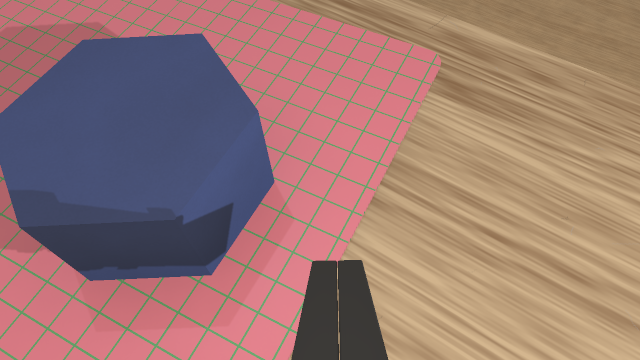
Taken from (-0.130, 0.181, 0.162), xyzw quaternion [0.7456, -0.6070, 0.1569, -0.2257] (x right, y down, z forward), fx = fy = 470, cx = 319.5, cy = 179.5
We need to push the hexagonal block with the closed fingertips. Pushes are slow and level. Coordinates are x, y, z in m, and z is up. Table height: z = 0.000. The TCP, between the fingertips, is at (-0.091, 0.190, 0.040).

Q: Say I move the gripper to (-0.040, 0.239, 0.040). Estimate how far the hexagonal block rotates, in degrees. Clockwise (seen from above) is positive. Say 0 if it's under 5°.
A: -17

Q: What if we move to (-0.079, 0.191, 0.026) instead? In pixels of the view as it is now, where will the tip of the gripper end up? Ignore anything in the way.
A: (343, 271)
